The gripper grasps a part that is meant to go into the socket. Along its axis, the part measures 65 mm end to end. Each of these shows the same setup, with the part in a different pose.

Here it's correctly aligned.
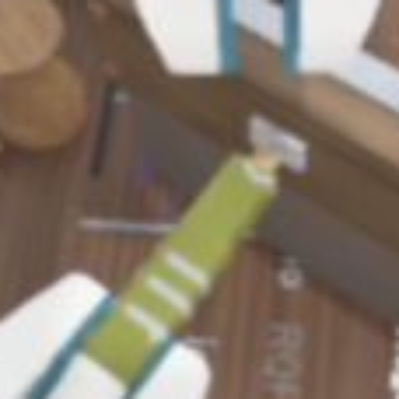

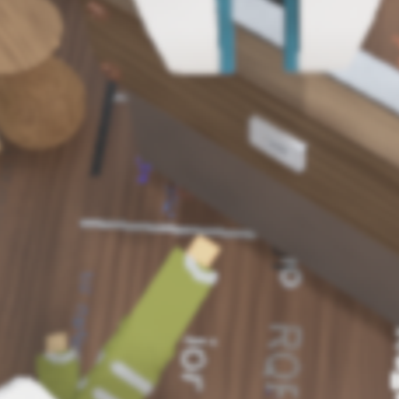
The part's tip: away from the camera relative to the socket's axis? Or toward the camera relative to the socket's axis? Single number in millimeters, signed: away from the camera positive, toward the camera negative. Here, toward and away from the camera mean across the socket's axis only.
8.2
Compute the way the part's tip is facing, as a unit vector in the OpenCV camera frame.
[0.51, -0.72, 0.47]
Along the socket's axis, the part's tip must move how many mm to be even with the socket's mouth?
20.7 mm

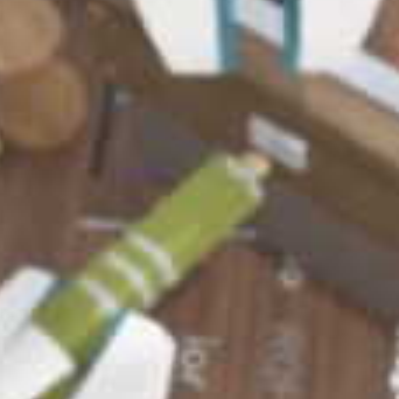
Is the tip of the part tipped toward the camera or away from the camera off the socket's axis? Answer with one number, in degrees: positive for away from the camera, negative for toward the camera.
4
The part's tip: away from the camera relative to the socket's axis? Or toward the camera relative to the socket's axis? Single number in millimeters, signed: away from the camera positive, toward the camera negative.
-3.3
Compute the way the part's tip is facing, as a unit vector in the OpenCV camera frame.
[0.68, -0.55, 0.49]
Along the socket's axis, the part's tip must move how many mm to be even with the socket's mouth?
5.4 mm
